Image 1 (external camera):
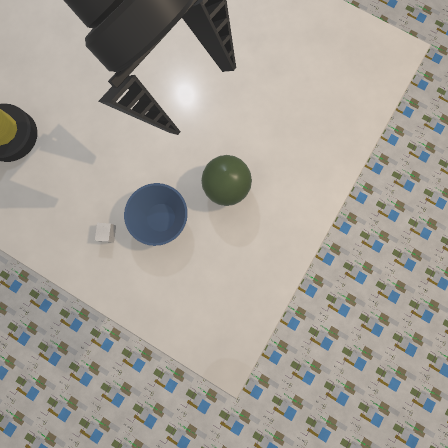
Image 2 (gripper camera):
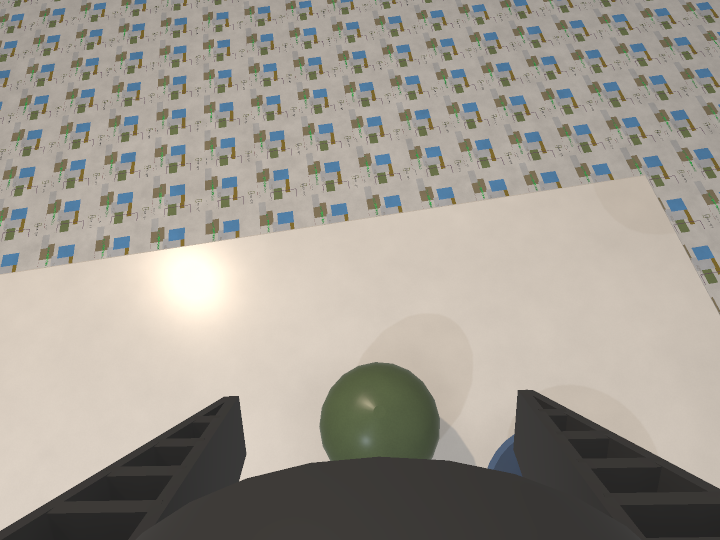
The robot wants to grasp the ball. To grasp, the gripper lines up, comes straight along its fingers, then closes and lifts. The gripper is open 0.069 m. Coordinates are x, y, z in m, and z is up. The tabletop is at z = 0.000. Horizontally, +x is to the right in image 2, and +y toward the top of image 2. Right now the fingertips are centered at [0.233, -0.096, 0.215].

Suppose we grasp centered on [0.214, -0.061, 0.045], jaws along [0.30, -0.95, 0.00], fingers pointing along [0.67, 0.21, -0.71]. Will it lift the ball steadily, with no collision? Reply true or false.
false
